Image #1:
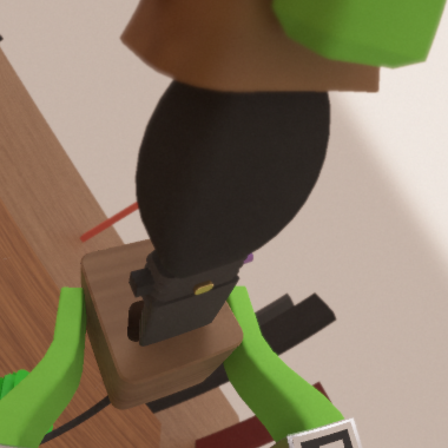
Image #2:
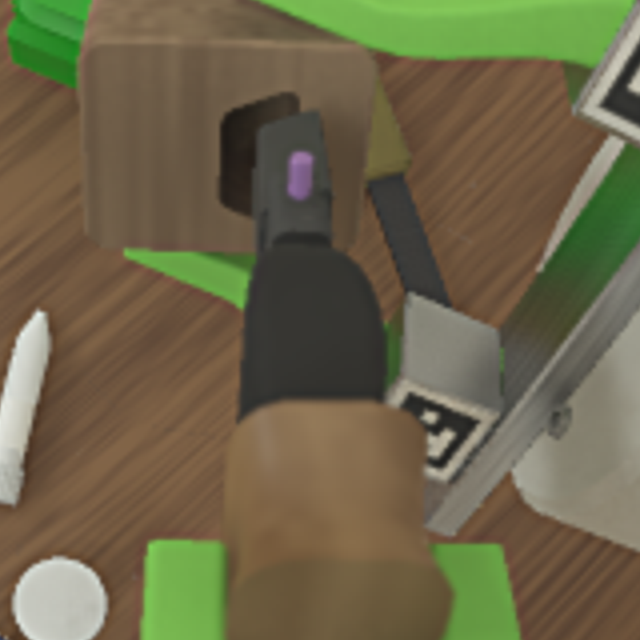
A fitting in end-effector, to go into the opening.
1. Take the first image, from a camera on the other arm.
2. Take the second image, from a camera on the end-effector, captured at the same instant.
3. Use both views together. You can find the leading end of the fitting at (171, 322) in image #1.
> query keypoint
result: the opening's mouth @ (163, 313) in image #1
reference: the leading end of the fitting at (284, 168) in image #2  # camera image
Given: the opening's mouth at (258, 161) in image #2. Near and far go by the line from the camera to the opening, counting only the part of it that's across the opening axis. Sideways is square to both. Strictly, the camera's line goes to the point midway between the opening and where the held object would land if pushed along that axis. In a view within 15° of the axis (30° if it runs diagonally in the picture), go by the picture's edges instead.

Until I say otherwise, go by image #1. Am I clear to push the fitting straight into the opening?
No. Shift the fitting 2.3 mm to the left and 2.3 mm away from the viewer. Then guide it straight in.
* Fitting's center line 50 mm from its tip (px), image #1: (248, 125)
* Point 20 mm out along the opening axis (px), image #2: (263, 254)
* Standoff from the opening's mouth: 1.6 mm
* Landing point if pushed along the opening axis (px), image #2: (284, 161)
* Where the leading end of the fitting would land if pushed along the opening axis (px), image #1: (169, 324)
